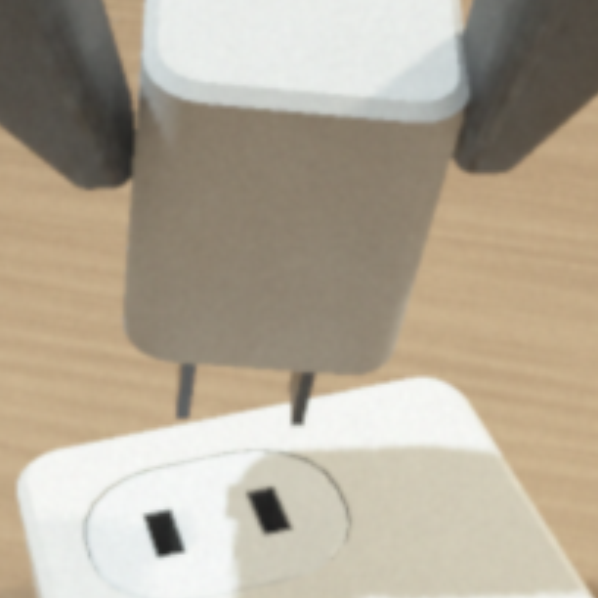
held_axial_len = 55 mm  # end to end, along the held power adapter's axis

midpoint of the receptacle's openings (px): (216, 521)
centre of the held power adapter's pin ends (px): (239, 402)
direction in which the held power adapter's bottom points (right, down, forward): [-0.13, 0.59, 0.79]
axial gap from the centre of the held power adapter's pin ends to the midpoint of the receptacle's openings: 16.5 mm
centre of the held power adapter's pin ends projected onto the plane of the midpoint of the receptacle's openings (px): (247, 514)
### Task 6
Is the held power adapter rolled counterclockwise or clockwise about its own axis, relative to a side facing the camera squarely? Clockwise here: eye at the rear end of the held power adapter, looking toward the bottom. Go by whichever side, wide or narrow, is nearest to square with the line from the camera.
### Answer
counterclockwise
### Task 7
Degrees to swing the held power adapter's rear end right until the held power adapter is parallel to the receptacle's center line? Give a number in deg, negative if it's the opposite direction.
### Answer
-8.4
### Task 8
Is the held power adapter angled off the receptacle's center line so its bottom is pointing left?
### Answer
yes
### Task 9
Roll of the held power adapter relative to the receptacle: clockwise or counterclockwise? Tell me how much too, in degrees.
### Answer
clockwise, 14.5°
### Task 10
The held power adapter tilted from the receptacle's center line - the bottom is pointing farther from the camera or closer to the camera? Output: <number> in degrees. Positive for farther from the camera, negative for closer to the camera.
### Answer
16.4
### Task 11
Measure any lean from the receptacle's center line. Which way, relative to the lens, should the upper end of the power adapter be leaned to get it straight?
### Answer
Away from the lens
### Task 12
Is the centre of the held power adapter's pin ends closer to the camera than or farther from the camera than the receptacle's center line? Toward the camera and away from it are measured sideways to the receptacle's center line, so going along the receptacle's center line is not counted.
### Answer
farther
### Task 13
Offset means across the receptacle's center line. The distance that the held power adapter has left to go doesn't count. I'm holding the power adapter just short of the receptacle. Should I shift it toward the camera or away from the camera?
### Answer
I should shift it toward the camera.
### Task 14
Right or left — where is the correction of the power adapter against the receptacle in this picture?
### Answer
Left
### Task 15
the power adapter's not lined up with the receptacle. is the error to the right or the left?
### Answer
to the right
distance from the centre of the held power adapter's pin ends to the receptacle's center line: 3.8 mm
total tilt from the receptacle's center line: 18.4°
